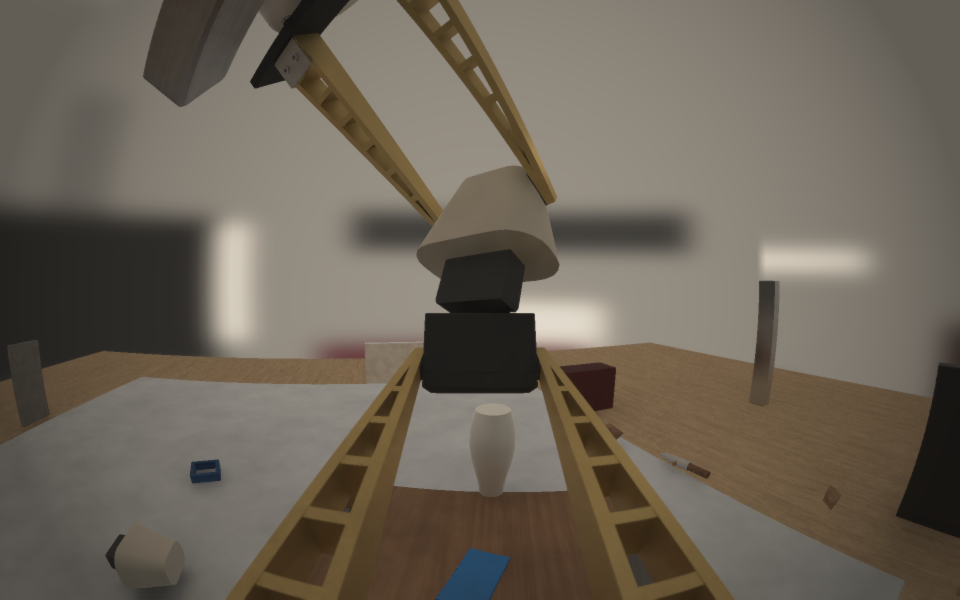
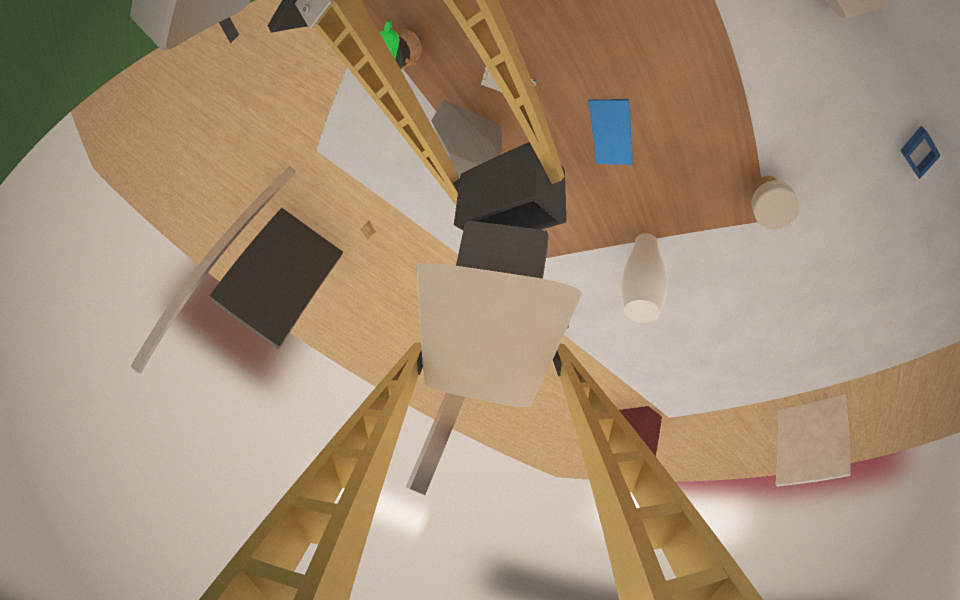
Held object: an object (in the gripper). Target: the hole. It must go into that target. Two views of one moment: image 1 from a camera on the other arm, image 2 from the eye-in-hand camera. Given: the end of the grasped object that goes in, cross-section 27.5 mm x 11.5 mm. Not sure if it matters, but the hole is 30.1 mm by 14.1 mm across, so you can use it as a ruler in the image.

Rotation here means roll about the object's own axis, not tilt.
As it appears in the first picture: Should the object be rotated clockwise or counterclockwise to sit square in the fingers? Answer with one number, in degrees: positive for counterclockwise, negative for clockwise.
9

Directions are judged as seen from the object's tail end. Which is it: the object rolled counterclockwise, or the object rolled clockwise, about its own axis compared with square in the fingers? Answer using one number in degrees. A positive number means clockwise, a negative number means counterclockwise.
-9
